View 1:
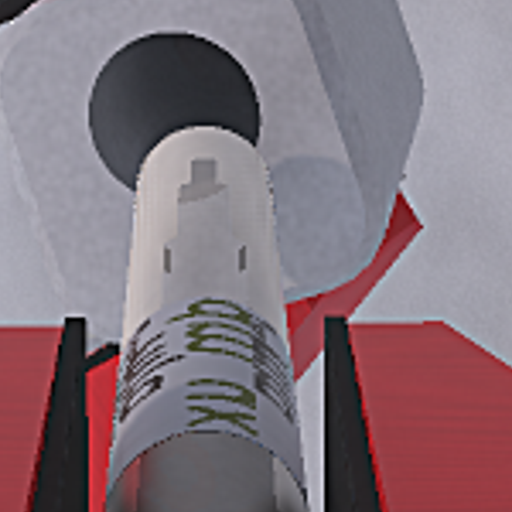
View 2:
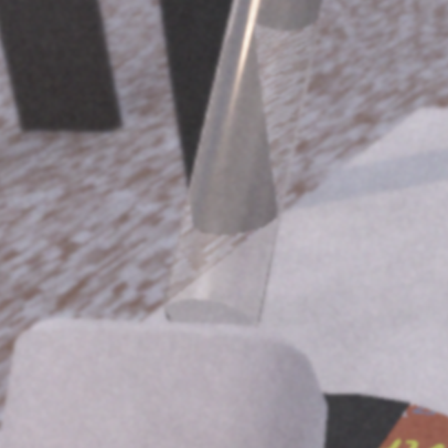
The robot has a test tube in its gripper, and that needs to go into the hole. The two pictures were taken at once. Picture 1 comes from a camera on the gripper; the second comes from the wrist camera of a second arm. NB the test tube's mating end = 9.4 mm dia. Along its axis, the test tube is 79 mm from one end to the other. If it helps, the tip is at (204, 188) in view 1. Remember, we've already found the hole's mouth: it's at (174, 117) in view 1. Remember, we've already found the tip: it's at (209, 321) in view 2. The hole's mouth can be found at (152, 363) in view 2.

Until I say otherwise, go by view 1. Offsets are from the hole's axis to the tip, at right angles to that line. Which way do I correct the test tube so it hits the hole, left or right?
left

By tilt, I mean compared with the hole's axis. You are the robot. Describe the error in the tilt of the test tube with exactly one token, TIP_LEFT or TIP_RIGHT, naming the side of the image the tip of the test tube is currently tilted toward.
TIP_LEFT

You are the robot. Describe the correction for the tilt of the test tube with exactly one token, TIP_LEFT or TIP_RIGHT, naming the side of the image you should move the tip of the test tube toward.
TIP_RIGHT

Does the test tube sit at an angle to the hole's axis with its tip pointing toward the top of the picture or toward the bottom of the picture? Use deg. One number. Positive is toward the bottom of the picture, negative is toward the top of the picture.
-1

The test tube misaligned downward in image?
Yes

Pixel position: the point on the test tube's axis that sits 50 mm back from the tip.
(206, 460)

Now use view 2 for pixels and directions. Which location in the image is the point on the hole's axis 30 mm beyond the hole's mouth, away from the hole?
(188, 78)

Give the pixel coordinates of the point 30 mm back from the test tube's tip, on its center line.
(264, 67)

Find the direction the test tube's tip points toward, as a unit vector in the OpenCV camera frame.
[-0.22, 0.88, -0.42]

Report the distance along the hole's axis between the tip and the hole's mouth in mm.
5 mm

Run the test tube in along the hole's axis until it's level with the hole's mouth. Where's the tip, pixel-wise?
(203, 371)

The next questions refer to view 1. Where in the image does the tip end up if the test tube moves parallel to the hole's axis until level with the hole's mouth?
(214, 171)

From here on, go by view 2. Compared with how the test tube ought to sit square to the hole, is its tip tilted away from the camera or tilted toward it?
Toward it

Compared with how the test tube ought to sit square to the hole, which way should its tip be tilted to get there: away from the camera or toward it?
Away from the camera
